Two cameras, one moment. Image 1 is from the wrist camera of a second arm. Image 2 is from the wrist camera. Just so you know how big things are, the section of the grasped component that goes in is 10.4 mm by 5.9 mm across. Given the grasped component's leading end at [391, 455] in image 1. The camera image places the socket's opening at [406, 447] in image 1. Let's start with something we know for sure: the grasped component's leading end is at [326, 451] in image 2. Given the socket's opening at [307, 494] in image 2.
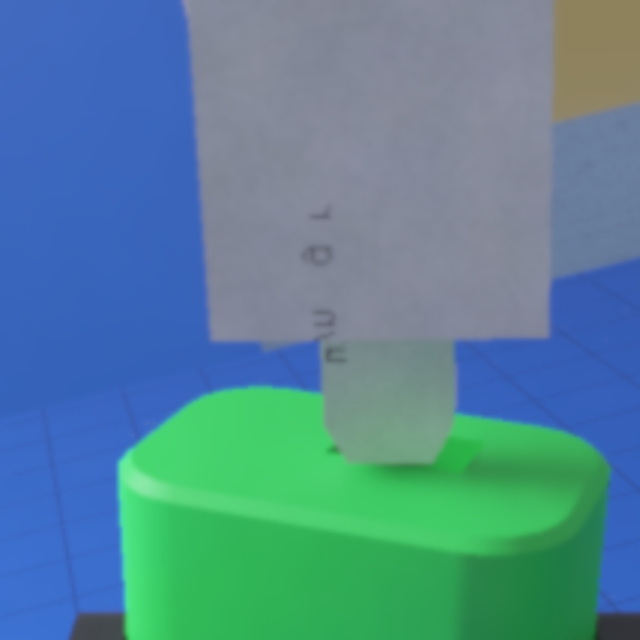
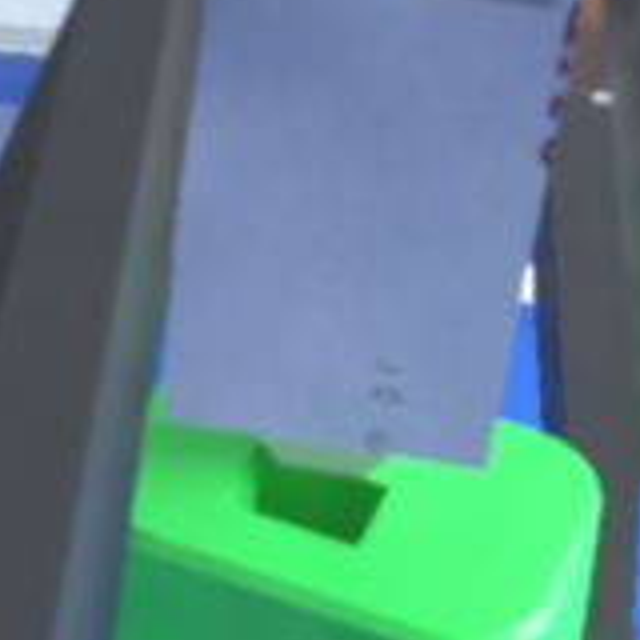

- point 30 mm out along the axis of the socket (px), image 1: [419, 79]
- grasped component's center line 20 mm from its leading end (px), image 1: [385, 208]
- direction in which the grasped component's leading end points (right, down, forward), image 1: [0.03, 0.91, 0.42]
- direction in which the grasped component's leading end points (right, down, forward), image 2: [-0.13, 0.83, 0.54]
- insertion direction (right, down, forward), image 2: [-0.08, 0.88, 0.48]
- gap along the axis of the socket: 1 mm
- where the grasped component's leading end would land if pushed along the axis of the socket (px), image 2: [326, 459]
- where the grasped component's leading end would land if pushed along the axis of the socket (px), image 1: [391, 465]

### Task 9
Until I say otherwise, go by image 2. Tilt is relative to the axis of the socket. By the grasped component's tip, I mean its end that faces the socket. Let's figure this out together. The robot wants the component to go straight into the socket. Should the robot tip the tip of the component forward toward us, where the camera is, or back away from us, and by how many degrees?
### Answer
Forward toward us, 4 degrees.

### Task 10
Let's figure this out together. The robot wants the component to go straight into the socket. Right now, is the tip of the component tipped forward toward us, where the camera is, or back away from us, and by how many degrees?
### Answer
Back away from us, 4 degrees.

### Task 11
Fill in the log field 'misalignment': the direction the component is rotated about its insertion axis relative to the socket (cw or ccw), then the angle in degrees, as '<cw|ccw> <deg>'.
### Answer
ccw 15

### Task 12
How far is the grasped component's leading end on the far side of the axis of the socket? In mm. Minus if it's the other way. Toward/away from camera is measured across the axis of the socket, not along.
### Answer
4

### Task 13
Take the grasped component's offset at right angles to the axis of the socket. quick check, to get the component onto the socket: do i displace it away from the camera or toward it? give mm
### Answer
toward the camera, 4 mm

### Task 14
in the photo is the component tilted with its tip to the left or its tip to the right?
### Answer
left

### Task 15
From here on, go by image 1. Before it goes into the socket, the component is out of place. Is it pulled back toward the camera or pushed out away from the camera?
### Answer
Pulled back
